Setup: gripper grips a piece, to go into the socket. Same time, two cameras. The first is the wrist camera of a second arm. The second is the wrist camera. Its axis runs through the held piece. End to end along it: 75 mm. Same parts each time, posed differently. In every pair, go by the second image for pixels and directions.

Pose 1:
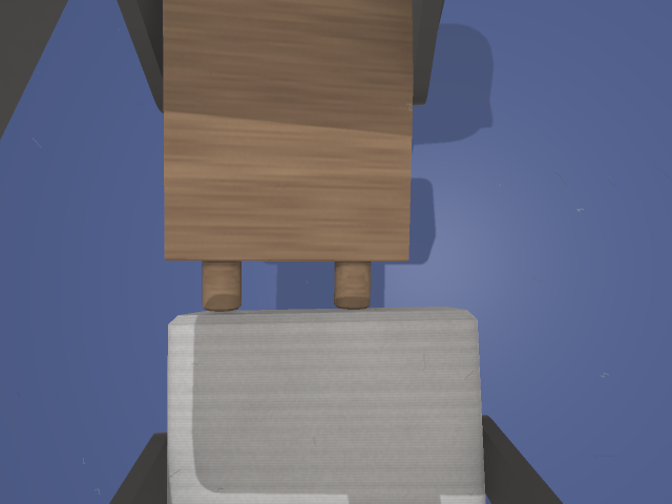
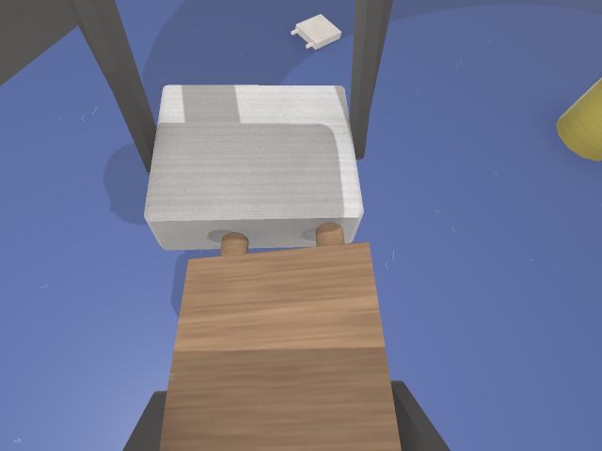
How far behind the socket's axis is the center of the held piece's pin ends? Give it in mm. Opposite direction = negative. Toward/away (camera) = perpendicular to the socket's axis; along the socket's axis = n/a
-3
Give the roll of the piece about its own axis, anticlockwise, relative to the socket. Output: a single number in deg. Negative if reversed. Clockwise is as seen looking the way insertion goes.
11
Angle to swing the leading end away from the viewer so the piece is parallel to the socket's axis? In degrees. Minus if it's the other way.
-8
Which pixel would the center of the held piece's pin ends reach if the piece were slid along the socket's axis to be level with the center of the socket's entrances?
(281, 231)

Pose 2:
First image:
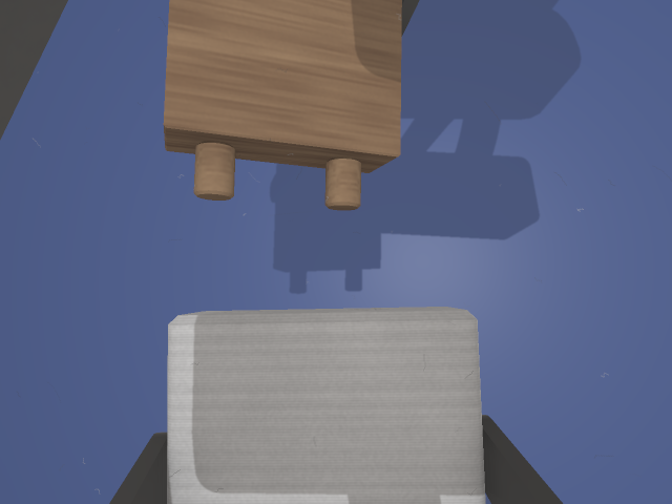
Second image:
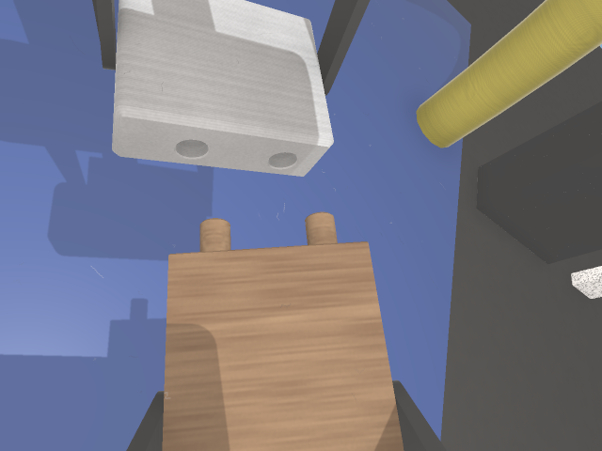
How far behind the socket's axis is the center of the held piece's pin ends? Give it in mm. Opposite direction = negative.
-4
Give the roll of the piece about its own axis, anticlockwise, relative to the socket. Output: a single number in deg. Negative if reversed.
21
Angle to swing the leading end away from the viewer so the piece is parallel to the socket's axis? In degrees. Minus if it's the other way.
-1
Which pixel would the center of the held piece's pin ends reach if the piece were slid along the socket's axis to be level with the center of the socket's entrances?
(259, 147)

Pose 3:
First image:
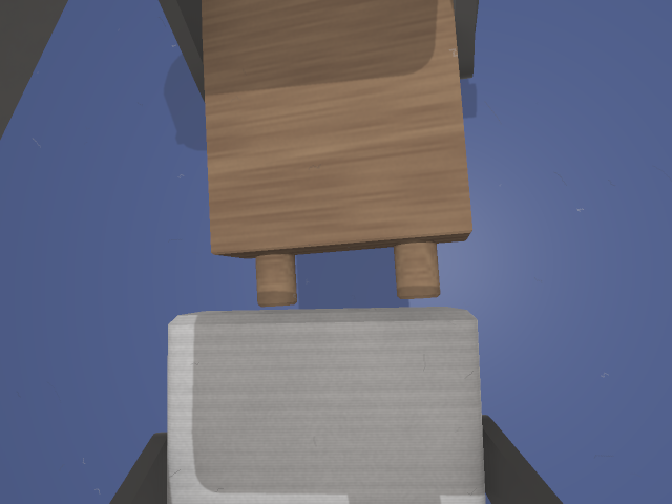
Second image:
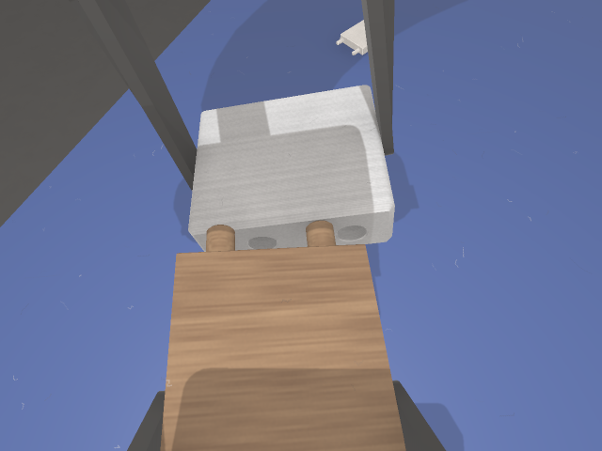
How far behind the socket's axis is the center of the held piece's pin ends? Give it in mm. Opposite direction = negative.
-11
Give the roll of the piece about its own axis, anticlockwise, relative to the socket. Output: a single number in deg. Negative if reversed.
-12
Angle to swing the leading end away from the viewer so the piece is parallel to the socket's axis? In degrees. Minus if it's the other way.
0
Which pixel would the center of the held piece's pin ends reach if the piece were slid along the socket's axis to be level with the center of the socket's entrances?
(270, 222)

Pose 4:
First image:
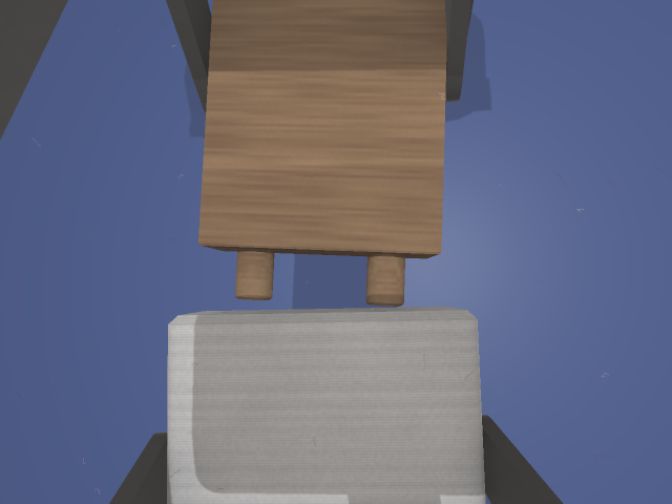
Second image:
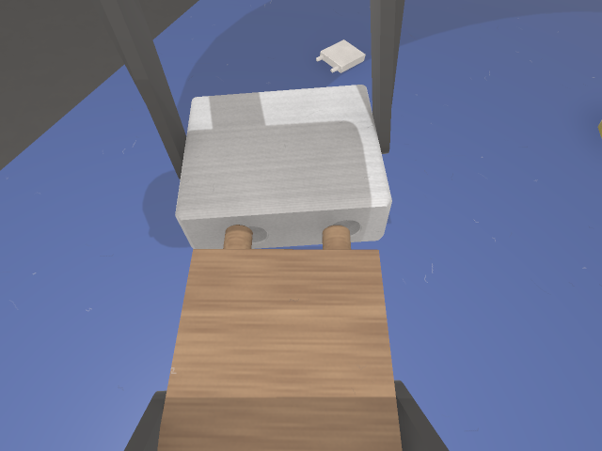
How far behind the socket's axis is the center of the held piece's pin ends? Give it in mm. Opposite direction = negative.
-4
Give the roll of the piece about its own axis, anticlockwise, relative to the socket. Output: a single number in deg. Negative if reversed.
-2
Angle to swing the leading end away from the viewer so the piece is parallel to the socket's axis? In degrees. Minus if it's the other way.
-1
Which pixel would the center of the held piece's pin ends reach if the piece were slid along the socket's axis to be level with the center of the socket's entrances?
(287, 225)
